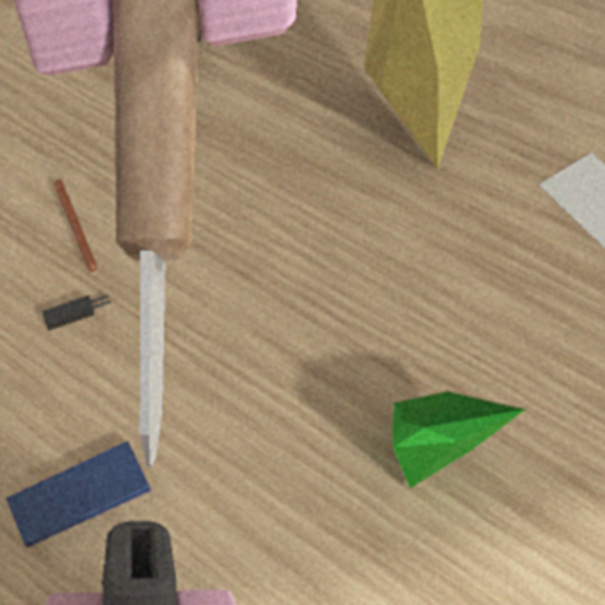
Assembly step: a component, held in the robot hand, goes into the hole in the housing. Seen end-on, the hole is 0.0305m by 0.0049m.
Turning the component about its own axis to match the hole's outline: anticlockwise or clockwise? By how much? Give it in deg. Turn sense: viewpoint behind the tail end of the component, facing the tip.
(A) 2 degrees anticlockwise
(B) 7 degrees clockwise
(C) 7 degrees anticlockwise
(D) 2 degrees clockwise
C

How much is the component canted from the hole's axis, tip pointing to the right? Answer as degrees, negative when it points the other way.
-1

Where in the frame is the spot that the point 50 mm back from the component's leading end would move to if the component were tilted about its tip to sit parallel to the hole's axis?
[149, 168]

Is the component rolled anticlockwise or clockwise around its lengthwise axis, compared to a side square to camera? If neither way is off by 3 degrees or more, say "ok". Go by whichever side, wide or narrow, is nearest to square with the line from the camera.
clockwise

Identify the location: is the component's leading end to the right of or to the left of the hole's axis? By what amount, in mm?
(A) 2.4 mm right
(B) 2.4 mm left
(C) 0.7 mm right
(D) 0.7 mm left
A

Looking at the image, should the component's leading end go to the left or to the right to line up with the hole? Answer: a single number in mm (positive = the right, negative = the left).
-2.4

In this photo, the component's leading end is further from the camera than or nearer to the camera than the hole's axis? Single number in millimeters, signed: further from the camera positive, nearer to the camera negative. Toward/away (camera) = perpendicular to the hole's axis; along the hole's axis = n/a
+2.3

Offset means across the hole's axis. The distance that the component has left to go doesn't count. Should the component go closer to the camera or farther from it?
Closer

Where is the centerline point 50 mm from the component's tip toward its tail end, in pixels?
[155, 169]

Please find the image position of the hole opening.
[141, 548]

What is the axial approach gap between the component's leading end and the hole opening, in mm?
18.7 mm

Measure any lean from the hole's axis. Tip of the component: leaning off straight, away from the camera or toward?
Toward

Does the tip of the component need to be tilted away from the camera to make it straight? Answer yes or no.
yes

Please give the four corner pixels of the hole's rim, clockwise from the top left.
[130, 525], [150, 525], [154, 576], [130, 577]

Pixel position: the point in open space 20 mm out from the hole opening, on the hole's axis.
[139, 459]

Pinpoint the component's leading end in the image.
[151, 462]
